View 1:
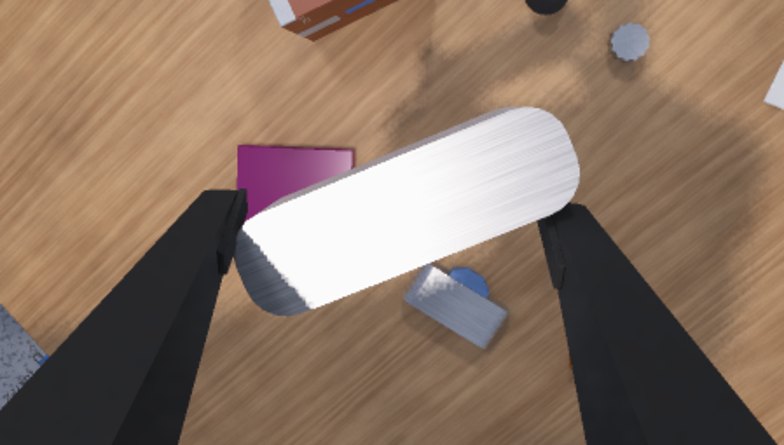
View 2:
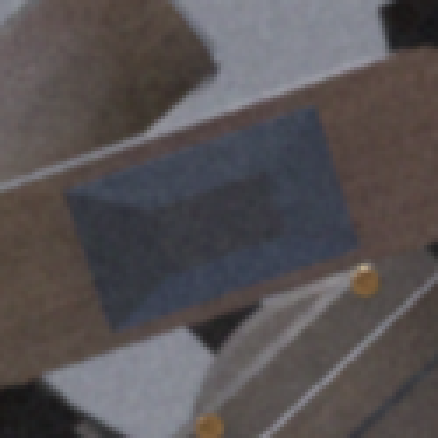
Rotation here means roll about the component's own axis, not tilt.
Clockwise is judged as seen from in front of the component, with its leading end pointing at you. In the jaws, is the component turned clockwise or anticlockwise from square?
Clockwise
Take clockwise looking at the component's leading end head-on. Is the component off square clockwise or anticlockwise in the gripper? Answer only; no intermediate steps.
Clockwise
